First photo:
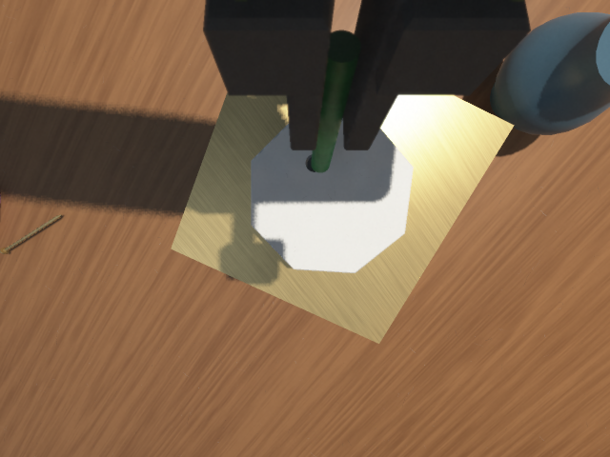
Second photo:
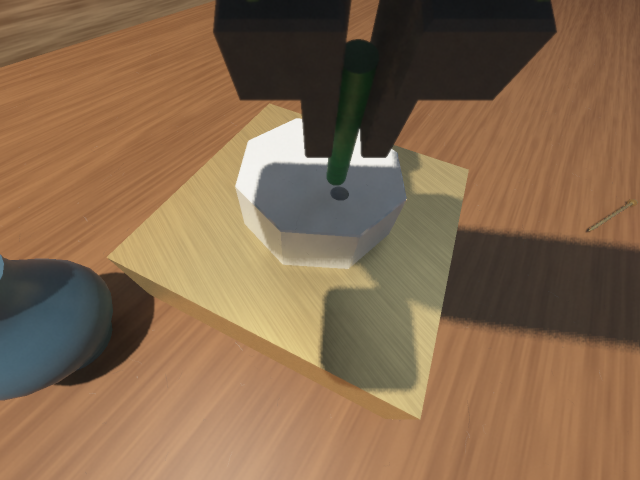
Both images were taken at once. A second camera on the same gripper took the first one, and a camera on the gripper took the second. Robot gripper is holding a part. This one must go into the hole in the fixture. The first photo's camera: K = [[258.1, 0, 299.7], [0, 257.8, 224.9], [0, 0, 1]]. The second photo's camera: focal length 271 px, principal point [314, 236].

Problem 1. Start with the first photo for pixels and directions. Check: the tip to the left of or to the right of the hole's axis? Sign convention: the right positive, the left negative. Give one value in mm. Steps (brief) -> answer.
Tip at [320, 164], hole at [314, 163]
Gap along the axis ≈ 10.3 mm
Pushed straight in, it lands at [320, 164]
Its miss has a component of 5.8 px to the right
Scale that way ≈ 1.92 px/mm
Offset = 5.8 / 1.92 = 3.0 mm
Answer: 3.0
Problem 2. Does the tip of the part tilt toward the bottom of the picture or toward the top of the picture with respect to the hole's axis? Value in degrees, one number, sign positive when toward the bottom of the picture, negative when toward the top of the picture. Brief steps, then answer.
Tip at [320, 164]
50 mm back along its center line: [333, 91]
If it were straight, that would be at [322, 159]
The difference has a component of 70.3 px toward the top of the picture
At about 3.62 px/mm, that's 70.3 / 3.62 = 19.4 mm
Its top leans asin(19.4 / 50) = 23° that way, so its tip points toward the bottom of the picture
Answer: 23
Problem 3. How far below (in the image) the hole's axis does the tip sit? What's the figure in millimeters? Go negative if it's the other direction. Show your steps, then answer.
Tip at [320, 164], hole at [314, 163]
Gap along the axis ≈ 10.3 mm
Pushed straight in, it lands at [320, 164]
Its miss has a component of 1.5 px toward the bottom of the picture
Scale that way ≈ 1.97 px/mm
Offset = 1.5 / 1.97 = 0.8 mm
Answer: 0.8
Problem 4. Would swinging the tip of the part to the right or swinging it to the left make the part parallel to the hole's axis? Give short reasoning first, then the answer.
Tip at [320, 164]
50 mm back along its center line: [333, 91]
If it were straight, that would be at [322, 159]
The difference has a component of 10.4 px to the right
At about 3.44 px/mm, that's 10.4 / 3.44 = 3.0 mm
Its top leans asin(3.0 / 50) = 3° that way, so its tip points to the left
Answer: right
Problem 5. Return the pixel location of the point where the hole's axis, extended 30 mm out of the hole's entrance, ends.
[313, 160]
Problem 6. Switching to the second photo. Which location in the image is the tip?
[336, 176]
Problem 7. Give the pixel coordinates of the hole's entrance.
[339, 193]
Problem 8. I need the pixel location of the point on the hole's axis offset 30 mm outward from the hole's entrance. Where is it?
[350, 141]
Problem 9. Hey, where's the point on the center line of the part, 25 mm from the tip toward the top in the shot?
[341, 148]
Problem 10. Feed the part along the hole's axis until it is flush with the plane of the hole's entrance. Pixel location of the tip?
[333, 192]
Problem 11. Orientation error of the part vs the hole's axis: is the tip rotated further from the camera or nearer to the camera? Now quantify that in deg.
23° further
